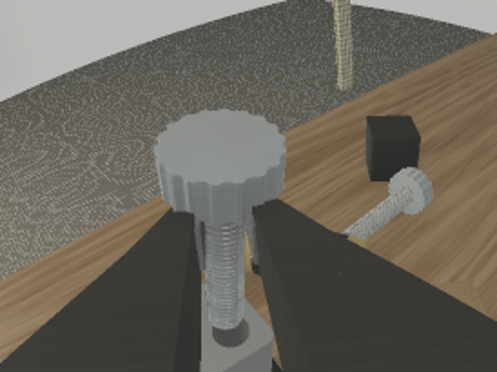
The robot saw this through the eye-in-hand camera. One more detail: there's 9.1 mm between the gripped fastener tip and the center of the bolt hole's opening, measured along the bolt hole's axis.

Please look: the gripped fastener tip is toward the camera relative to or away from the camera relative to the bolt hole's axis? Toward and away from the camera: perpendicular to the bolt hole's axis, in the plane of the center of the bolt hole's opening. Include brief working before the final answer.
Tip at (225, 315), bolt hole at (230, 330)
Gap along the axis ≈ 9.1 mm
Pushed straight in, it lands at (226, 325)
Its miss has a component of 5.2 px away from the camera
Scale that way ≈ 1.87 px/mm
Offset = 5.2 / 1.87 = 2.8 mm
Final answer: away
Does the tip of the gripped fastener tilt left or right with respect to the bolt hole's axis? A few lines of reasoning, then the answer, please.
Tip at (225, 315)
50 mm back along its center line: (223, 239)
If it were straight, that would be at (216, 239)
The difference has a component of 6.6 px right
At about 2.83 px/mm, that's 6.6 / 2.83 = 2.3 mm
Its tail end leans asin(2.3 / 50) = 3° that way, so its tip points left
Final answer: left
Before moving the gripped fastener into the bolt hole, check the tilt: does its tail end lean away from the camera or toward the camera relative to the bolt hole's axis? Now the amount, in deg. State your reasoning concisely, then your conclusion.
If it were straight, the gripped fastener would be seen about 32° from end-on
It's seen about 32° from end-on
Its tail end leans 32 - 32 = 0°
Final answer: 0°
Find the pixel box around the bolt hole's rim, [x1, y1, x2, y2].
[211, 314, 249, 347]
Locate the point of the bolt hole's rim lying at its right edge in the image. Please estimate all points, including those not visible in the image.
(249, 328)
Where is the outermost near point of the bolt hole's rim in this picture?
(232, 347)
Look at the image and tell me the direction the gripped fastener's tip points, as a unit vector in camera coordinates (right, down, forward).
[0.08, 0.71, 0.70]
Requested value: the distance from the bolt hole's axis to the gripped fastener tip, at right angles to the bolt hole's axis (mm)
3.2 mm
